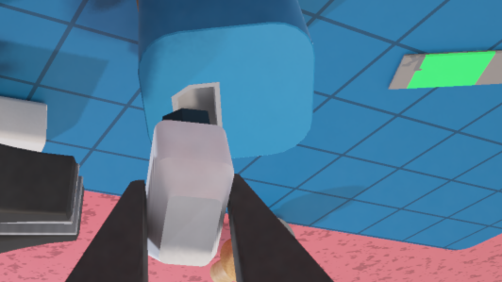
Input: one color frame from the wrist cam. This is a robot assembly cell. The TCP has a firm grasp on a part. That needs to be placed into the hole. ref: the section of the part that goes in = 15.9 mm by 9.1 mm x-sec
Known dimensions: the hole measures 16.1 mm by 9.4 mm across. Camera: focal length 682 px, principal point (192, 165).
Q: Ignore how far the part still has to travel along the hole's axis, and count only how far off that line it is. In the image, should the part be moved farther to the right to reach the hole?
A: Yes

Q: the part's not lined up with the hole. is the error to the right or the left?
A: to the left

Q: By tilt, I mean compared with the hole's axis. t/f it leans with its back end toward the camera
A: true

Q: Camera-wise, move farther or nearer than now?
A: Farther

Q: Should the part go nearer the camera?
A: No

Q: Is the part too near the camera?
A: Yes

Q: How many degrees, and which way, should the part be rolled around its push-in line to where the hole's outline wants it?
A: 14° counterclockwise.

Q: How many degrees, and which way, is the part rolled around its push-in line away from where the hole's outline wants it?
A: 14° clockwise.

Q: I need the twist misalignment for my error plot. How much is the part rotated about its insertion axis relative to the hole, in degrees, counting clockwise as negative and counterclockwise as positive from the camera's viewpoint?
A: -14°
